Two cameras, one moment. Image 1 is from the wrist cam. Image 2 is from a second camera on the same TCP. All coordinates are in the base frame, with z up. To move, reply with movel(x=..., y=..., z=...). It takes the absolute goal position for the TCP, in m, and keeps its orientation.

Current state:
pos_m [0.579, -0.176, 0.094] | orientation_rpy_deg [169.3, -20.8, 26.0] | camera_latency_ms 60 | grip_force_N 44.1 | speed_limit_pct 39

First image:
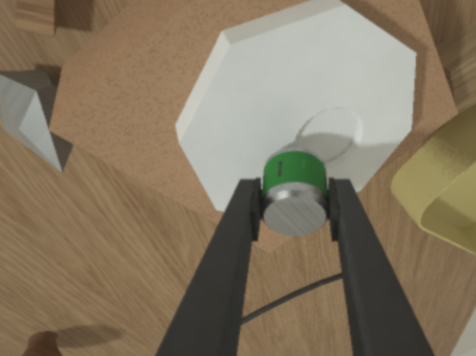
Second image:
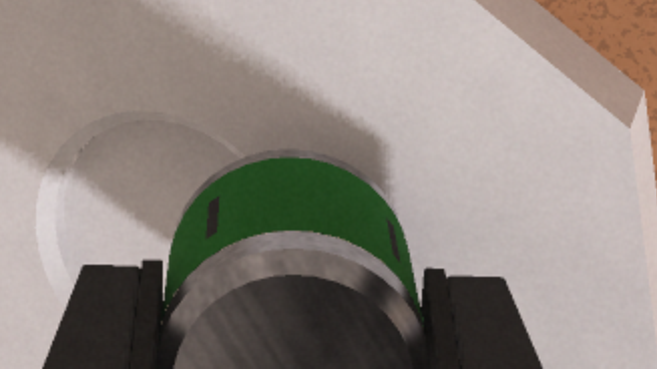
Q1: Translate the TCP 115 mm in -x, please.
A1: movel(x=0.464, y=-0.176, z=0.094)
